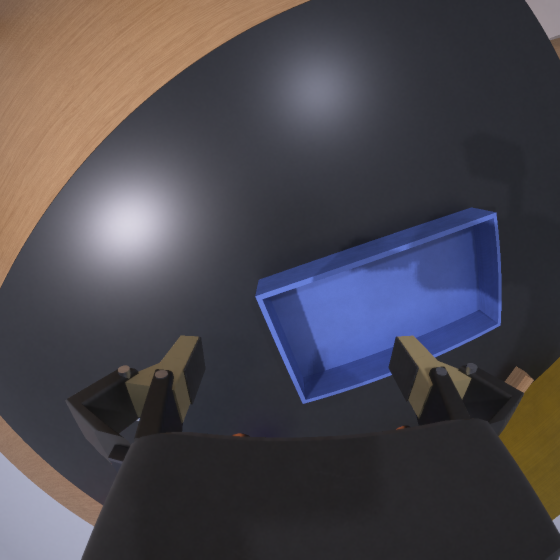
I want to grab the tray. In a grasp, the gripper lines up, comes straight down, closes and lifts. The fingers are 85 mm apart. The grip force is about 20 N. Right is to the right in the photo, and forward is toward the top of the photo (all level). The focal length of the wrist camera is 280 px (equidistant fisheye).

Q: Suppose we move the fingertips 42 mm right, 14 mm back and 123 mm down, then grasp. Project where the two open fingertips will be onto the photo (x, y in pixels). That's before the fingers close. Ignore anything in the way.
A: (288, 286) and (383, 287)

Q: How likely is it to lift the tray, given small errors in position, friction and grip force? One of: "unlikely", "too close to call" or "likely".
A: unlikely

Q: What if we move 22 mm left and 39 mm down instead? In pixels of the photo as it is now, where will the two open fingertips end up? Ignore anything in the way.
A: (183, 313) and (331, 316)

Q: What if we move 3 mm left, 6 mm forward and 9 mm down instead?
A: (200, 331) and (382, 331)

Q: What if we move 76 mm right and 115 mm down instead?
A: (330, 273) and (422, 275)

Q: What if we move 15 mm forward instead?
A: (199, 323) and (397, 324)
